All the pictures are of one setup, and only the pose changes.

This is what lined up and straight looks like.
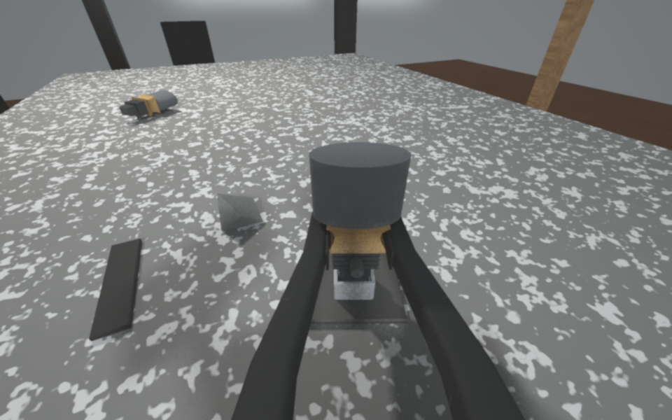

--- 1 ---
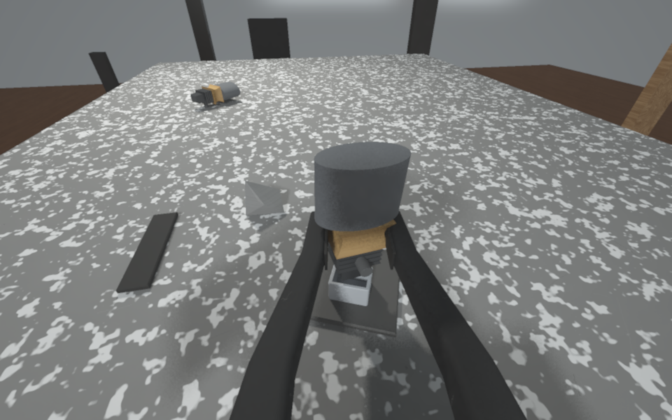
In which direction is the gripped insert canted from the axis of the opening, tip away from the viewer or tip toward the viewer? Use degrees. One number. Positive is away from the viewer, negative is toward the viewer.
0

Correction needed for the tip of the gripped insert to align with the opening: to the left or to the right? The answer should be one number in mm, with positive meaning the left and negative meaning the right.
0

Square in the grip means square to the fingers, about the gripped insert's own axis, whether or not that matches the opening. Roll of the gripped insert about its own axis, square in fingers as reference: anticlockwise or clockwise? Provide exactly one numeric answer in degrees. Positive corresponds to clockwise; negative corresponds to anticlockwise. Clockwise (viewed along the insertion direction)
-19

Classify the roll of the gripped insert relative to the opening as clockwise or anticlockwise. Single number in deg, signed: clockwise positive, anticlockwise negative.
-32

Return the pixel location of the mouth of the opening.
[351, 274]

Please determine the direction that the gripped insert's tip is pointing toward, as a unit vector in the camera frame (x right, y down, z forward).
[-0.04, 0.79, 0.61]

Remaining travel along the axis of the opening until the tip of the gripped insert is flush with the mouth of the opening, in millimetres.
0 mm

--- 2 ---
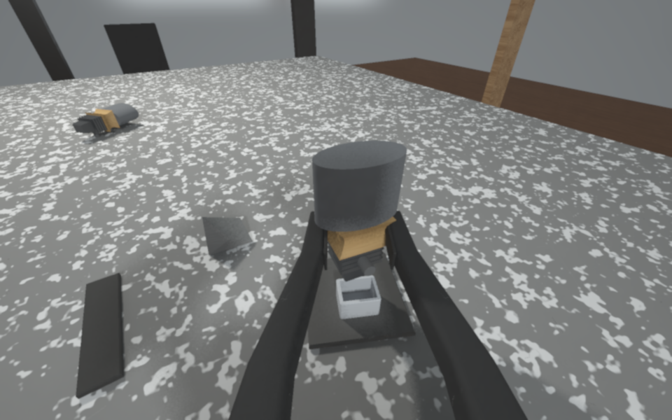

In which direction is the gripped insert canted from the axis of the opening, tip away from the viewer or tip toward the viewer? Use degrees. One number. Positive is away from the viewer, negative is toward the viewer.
0

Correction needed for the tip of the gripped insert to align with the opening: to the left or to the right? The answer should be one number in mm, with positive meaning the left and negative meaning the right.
-3

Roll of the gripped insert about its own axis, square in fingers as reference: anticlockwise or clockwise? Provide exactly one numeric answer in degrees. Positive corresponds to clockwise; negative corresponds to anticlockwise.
-23

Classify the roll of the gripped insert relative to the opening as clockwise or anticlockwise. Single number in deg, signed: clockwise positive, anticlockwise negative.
-15

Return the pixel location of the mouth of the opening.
[357, 289]

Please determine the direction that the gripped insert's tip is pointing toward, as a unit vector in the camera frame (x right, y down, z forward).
[-0.01, 0.81, 0.59]

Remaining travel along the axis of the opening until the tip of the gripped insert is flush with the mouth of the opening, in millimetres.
6 mm

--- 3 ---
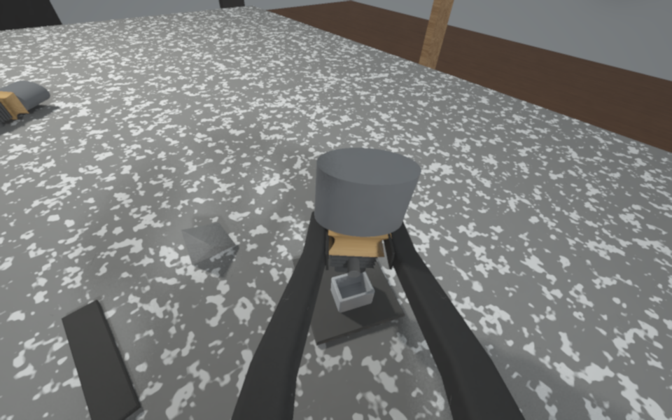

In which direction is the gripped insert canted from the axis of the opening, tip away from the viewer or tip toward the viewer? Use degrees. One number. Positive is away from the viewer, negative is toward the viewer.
1

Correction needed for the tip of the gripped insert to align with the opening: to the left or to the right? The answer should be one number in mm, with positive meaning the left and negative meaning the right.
-4

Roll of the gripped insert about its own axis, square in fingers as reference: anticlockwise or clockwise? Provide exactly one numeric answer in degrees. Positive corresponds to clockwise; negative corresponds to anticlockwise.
0

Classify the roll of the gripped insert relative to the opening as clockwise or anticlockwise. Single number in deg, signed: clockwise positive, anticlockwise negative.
19

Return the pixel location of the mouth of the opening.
[352, 284]

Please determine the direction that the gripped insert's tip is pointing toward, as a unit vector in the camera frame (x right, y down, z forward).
[-0.08, 0.69, 0.72]

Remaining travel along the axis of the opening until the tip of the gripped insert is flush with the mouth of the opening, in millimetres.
15 mm

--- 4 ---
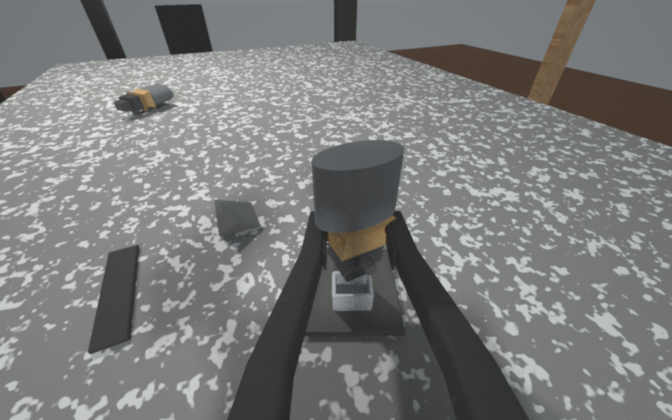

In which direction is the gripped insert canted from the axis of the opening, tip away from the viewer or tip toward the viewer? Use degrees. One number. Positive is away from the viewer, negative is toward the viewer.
-2

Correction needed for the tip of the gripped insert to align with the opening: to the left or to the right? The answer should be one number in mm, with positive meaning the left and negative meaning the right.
0

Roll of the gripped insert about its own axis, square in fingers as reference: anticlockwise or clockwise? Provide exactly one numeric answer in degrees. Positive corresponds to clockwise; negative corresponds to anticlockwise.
-27

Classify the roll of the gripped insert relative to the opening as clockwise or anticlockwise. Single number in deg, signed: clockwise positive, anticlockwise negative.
-27

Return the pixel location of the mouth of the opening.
[352, 283]

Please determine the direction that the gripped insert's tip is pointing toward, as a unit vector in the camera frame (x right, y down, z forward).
[0.00, 0.80, 0.60]

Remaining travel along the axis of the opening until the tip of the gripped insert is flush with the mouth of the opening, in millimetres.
4 mm

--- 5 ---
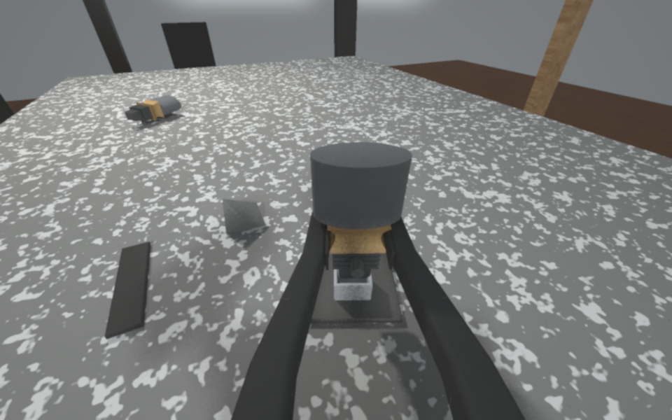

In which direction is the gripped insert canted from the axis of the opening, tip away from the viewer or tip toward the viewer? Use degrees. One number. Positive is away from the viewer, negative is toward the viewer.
0

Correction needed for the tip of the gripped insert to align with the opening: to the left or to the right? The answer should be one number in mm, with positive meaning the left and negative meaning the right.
0

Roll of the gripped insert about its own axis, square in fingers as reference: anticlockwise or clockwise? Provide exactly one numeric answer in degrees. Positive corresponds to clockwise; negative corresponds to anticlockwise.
-1

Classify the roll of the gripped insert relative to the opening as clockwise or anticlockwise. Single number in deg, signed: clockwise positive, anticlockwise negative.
-1

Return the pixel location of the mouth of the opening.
[352, 273]

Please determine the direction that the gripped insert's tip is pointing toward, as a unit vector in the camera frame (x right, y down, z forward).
[-0.01, 0.80, 0.60]

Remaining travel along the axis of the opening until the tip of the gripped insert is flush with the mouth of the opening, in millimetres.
8 mm

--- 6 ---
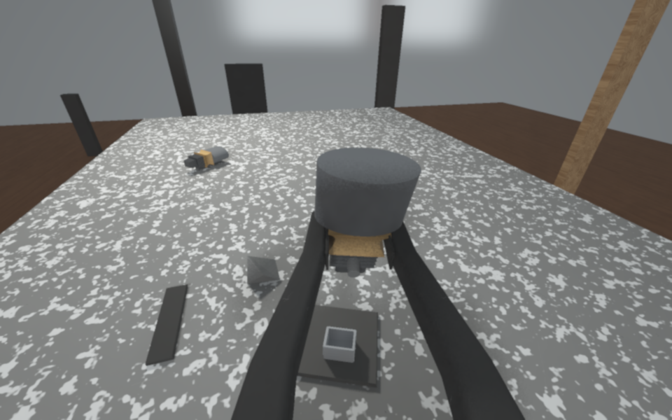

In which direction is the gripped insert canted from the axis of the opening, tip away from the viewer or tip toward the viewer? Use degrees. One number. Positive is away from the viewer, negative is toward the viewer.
14

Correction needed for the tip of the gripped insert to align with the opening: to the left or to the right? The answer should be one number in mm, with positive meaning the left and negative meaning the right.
4

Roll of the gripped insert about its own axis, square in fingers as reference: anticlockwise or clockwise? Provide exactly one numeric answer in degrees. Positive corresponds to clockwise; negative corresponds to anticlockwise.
1

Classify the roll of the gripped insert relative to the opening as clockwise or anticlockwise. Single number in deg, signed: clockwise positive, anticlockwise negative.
-8

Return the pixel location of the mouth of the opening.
[340, 338]

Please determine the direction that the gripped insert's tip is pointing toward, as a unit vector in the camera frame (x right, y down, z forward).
[-0.08, 0.70, 0.71]

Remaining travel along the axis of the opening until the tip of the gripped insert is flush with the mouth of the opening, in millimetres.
66 mm

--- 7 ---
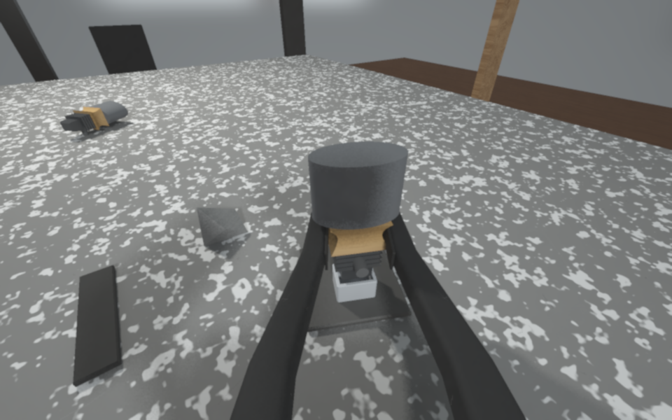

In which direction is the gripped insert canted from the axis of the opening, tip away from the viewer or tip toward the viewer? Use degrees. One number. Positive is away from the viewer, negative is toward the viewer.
0

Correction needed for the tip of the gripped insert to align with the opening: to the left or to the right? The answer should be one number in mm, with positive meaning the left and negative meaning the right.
0

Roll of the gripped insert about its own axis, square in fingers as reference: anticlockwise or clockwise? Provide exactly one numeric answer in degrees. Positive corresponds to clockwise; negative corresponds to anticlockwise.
-9

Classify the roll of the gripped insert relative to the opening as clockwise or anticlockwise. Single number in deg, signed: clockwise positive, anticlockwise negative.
0

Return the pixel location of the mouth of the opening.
[354, 272]

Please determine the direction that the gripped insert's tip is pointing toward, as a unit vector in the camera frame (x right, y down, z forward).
[0.01, 0.81, 0.59]

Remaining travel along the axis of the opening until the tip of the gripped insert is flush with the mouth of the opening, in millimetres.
1 mm
